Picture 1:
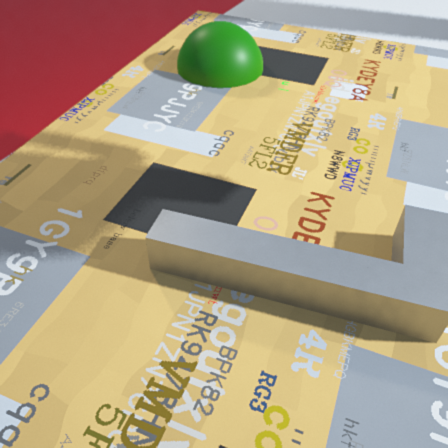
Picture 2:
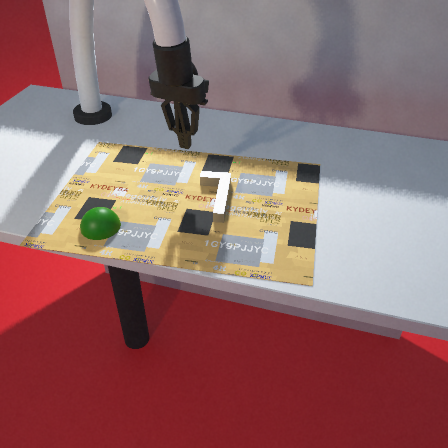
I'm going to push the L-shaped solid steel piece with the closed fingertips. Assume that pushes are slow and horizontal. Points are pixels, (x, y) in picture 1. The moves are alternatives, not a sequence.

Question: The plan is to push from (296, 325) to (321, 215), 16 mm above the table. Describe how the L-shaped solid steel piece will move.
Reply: It slides, and turns clockwise by about 30° (seen from above).

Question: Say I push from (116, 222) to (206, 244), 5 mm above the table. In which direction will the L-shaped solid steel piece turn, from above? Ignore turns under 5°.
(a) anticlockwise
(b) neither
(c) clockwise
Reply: b

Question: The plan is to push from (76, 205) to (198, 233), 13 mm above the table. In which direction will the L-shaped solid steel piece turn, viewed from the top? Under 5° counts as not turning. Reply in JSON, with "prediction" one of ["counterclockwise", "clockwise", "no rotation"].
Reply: {"prediction": "no rotation"}
